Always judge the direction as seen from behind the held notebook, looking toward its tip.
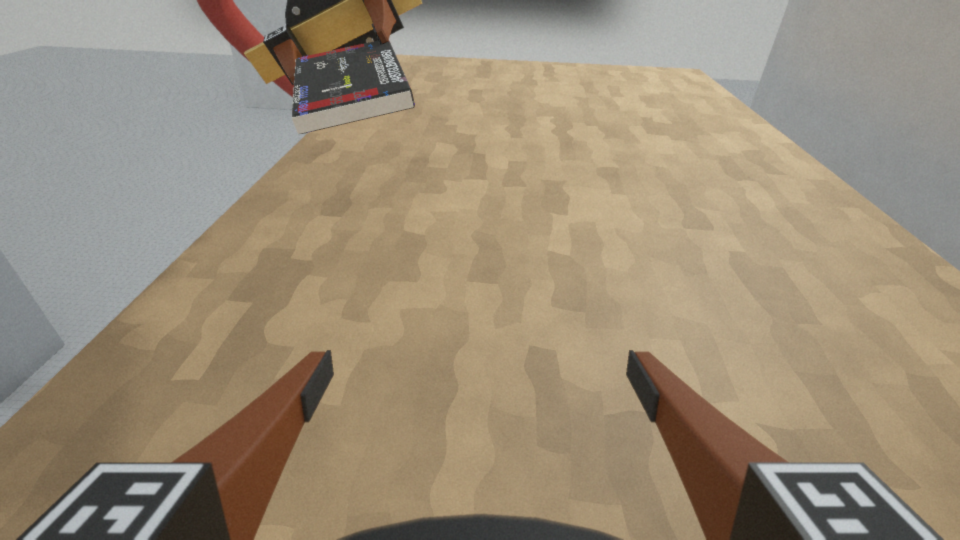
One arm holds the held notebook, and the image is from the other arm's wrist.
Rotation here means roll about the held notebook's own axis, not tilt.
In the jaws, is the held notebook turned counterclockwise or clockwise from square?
Counterclockwise

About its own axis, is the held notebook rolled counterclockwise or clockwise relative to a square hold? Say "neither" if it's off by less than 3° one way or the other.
Counterclockwise
